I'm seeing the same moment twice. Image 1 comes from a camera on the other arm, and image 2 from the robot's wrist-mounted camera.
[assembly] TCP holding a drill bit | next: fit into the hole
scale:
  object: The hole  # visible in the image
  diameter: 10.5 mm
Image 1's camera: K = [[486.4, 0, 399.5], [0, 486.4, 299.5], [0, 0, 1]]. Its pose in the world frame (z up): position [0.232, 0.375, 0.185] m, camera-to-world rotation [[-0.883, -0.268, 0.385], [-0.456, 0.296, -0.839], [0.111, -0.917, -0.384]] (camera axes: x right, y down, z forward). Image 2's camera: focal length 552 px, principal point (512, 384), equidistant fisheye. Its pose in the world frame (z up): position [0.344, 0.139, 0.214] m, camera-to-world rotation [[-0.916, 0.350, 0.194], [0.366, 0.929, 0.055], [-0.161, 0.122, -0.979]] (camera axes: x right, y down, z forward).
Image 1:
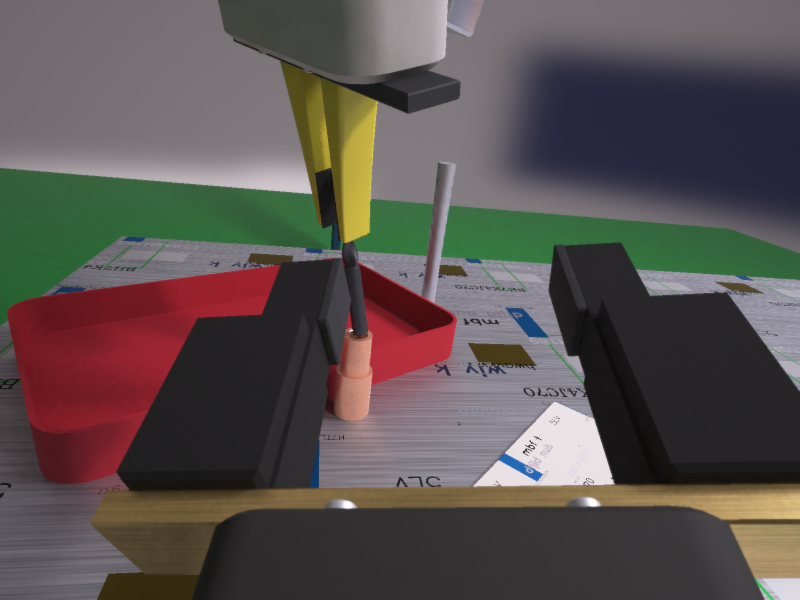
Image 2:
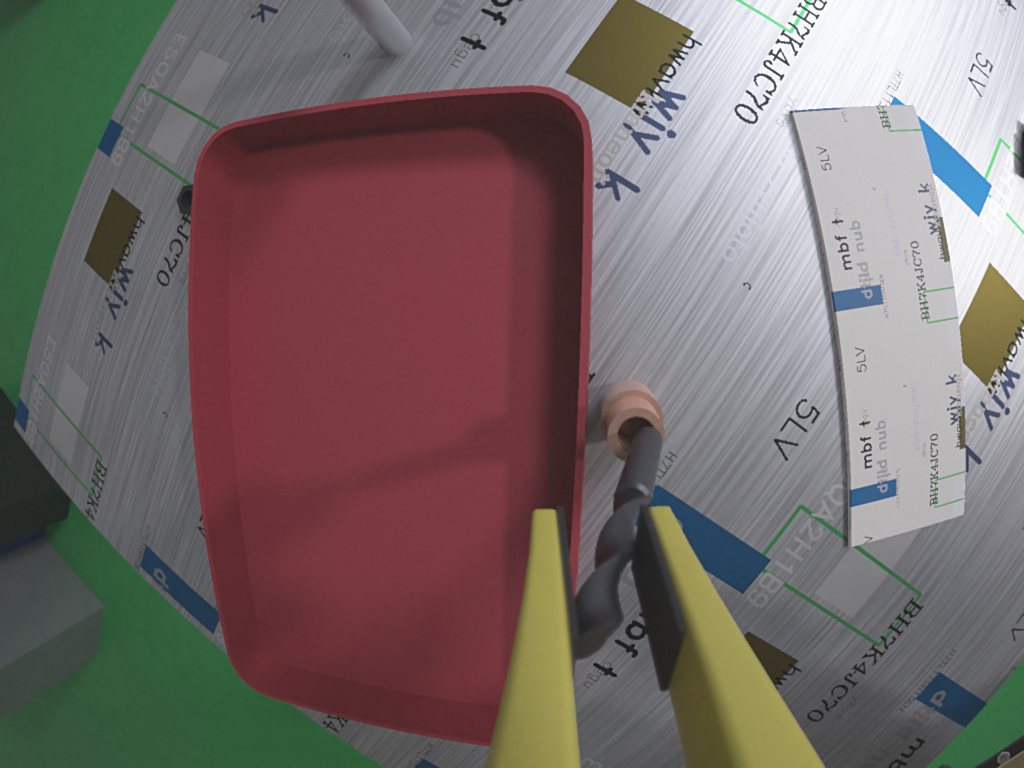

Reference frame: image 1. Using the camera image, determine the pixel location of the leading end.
(360, 333)
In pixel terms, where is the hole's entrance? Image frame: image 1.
(357, 334)
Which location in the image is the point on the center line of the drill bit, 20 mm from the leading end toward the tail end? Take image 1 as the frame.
(355, 298)
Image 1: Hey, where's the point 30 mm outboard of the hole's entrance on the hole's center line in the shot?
(362, 281)
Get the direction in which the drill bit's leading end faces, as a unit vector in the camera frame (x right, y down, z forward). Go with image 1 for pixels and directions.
[0.10, 0.93, 0.35]
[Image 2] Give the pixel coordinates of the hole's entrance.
(636, 436)
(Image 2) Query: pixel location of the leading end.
(648, 440)
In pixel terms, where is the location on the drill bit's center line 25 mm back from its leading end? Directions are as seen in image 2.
(638, 477)
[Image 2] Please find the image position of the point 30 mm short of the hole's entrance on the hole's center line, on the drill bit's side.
(644, 465)
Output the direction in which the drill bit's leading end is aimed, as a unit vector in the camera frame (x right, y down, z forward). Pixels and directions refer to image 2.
[0.32, -0.25, 0.92]
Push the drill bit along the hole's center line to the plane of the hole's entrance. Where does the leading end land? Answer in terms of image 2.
(647, 438)
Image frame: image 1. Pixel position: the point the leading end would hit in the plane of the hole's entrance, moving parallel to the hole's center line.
(360, 336)
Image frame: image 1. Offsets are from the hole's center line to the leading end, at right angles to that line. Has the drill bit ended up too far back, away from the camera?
No
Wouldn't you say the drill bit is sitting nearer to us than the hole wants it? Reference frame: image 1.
Yes
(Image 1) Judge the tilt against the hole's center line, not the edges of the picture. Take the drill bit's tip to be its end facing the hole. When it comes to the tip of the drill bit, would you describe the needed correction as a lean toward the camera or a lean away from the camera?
Away
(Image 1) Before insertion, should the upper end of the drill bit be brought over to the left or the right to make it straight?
right
